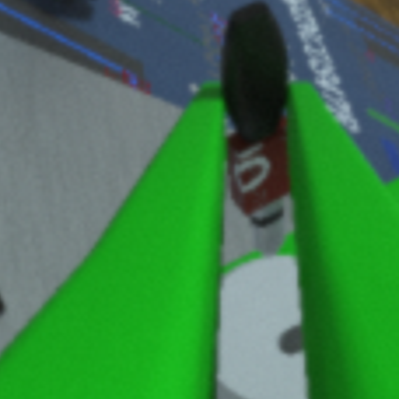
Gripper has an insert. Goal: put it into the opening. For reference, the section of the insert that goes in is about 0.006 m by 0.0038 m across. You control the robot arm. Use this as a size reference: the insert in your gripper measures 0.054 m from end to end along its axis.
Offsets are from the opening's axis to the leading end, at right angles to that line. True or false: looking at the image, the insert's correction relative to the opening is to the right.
True
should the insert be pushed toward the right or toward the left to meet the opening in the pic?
toward the right
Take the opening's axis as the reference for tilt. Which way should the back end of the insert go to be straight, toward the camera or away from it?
Toward the camera, by 4°.
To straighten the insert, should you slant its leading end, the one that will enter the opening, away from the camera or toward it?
away
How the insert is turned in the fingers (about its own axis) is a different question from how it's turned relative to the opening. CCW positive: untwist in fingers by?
-31°
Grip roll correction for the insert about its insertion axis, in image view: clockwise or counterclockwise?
clockwise
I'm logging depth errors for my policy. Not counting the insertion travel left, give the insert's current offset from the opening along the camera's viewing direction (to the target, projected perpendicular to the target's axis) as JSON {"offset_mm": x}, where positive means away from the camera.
{"offset_mm": 9.4}
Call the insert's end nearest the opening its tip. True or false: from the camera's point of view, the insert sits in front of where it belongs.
False
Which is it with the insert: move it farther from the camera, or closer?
Move it closer to the camera, 9.4 mm.
